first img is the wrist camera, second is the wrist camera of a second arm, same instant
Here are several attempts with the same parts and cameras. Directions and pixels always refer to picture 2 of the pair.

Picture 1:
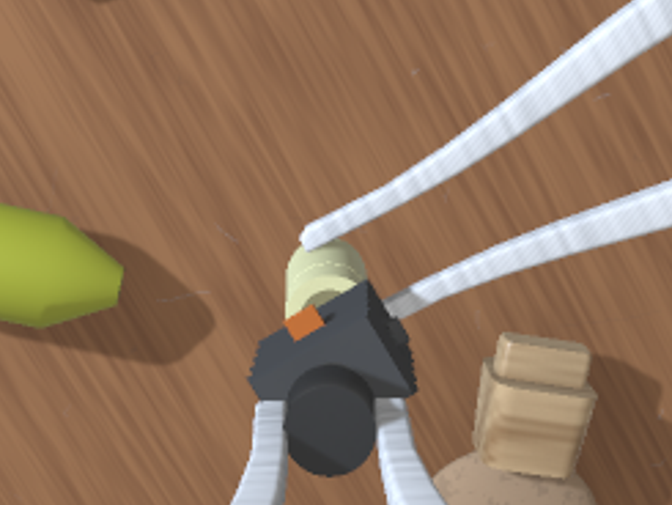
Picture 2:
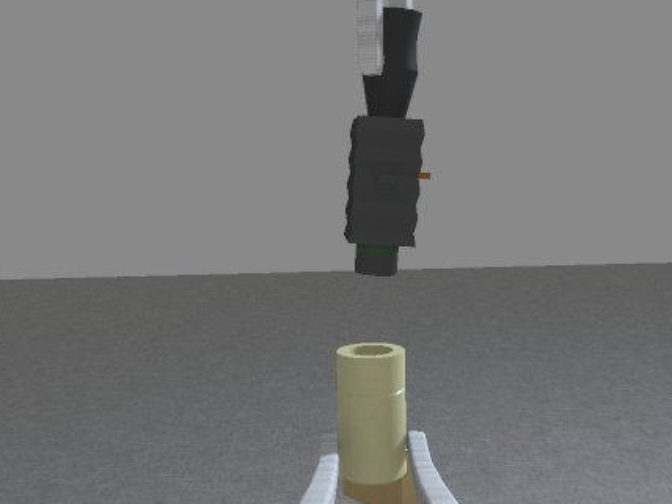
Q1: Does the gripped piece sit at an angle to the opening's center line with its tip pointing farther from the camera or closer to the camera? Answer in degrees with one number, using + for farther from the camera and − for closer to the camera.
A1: 0
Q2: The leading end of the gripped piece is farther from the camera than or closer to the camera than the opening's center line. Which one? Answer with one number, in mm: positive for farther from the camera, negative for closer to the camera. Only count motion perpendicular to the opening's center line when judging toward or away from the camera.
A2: -1.3
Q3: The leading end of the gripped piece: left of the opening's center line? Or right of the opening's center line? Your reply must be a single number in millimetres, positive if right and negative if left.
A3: +1.4
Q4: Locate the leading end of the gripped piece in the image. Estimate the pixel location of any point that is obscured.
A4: (375, 273)

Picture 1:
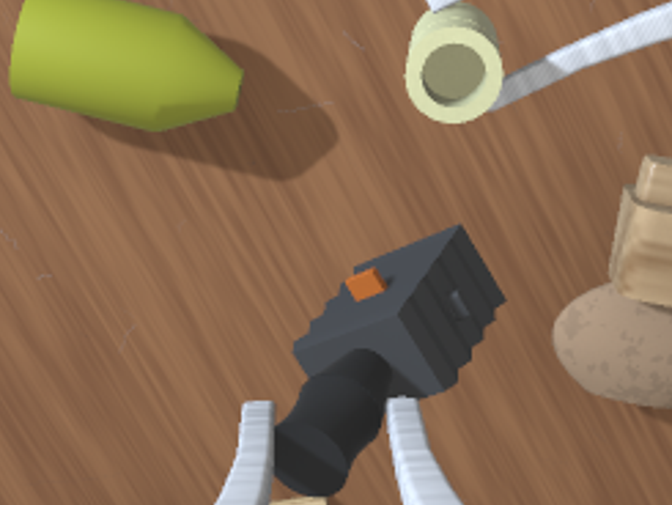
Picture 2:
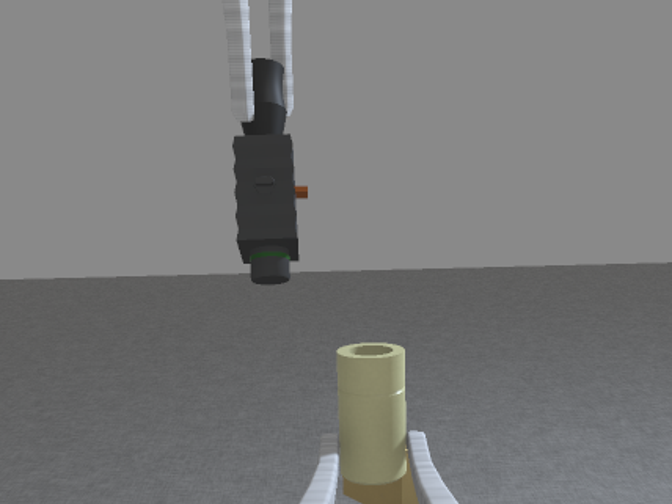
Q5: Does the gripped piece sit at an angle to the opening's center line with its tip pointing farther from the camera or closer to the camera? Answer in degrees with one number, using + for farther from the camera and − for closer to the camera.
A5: -22
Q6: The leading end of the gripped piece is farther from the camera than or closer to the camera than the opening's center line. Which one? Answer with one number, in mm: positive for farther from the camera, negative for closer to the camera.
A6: +12.8
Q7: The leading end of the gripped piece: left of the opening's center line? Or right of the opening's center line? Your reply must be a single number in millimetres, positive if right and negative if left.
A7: -21.4
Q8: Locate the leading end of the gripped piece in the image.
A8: (270, 280)

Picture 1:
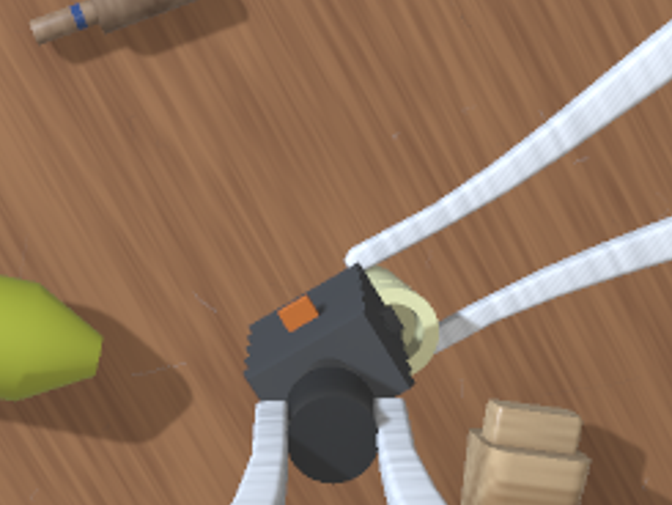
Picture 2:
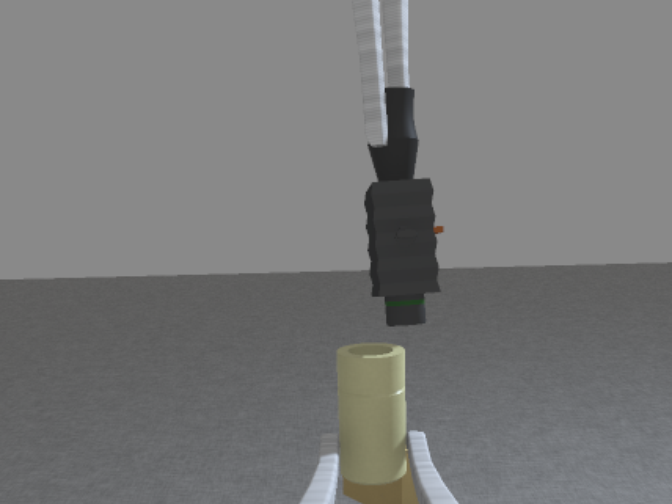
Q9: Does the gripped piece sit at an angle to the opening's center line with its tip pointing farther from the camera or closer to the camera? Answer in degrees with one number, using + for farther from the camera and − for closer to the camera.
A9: -8
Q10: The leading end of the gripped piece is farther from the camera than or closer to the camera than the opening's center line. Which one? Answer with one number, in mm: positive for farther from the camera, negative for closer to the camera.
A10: +8.8
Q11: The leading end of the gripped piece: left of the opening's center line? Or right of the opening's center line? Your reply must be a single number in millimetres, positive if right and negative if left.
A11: +8.0
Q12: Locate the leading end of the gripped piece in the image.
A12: (406, 324)
